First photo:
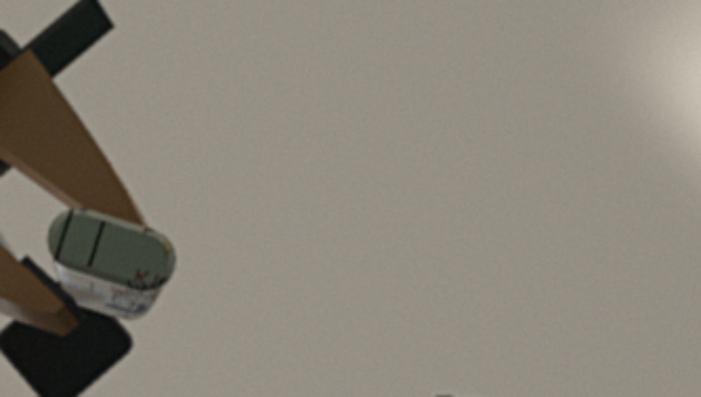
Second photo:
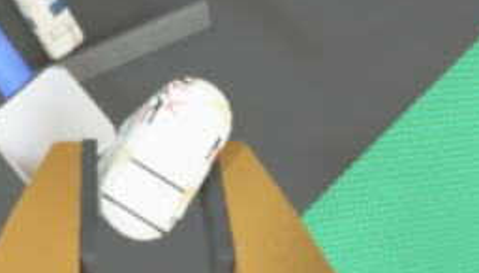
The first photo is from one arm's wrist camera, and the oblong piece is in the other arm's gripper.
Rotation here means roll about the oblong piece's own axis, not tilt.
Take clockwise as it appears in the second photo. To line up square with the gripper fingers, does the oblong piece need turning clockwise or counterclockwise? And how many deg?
32° counterclockwise
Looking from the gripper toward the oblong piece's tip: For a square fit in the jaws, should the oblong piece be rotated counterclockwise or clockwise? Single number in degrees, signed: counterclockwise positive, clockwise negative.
32
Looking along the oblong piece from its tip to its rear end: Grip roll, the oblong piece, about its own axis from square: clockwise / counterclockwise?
Counterclockwise
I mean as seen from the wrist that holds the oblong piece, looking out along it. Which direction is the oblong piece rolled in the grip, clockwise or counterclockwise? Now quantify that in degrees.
32° clockwise
